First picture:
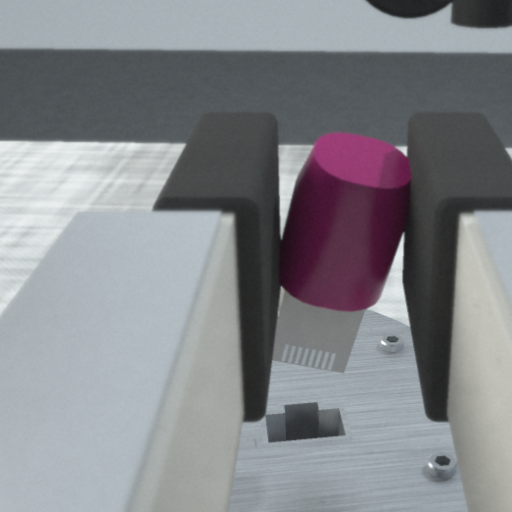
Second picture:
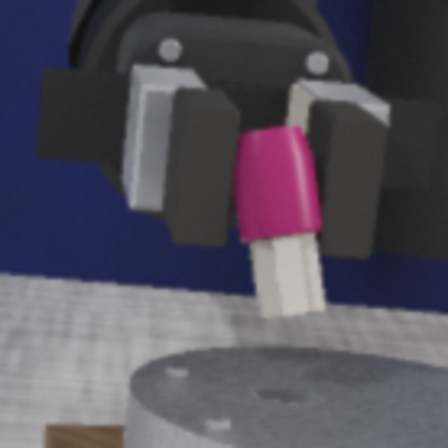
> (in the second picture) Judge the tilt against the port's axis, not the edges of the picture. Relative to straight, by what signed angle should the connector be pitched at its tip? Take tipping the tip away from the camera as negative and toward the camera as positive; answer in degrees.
-11°

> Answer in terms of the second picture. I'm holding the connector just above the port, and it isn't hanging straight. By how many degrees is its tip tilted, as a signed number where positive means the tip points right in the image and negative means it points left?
15°

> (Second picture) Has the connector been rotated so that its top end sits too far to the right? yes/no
no

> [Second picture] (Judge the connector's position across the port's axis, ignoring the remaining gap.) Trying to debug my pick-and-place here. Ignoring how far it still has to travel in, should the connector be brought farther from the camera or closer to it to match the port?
Closer

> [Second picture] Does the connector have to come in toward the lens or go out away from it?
in

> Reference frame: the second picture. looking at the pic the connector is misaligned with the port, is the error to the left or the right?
to the left

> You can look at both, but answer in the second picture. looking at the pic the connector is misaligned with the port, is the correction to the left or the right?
to the right
